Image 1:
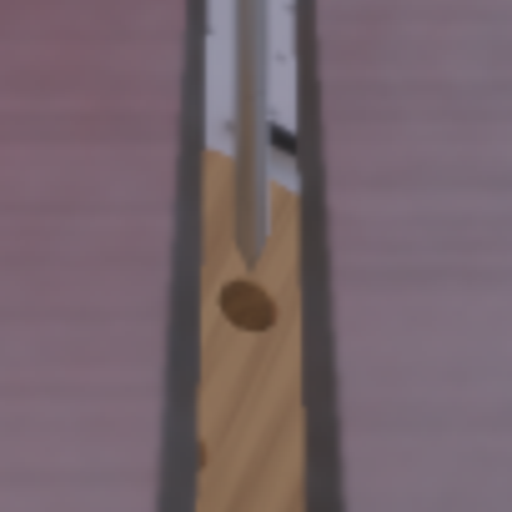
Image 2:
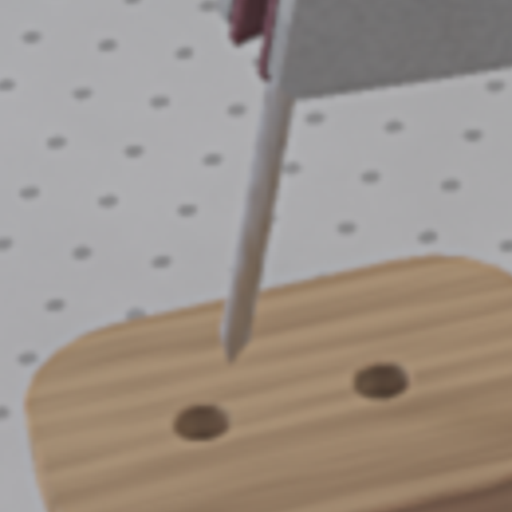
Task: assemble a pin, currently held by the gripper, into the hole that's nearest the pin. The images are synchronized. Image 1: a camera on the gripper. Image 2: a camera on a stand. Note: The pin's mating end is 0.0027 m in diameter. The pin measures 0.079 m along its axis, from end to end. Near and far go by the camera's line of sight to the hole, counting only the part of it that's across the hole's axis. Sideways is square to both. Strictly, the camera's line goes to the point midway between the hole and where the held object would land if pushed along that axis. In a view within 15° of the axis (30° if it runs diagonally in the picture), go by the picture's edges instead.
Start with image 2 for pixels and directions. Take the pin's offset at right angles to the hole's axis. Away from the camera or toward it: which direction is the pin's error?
Toward the camera.
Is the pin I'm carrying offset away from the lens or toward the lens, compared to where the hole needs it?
It's offset toward the lens.
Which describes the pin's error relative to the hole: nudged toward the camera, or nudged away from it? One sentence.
It's nudged toward the camera.
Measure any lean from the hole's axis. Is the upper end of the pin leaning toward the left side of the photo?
No
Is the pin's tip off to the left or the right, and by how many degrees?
The left, 11°
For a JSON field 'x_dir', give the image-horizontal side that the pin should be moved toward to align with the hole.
left
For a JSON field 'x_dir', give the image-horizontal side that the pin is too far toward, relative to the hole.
right
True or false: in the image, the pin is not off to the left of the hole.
True
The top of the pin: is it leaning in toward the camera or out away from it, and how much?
In toward the camera, 17 degrees
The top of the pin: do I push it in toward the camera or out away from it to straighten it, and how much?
Out away from the camera, 17 degrees
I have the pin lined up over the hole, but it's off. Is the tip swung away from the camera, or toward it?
Away from the camera.
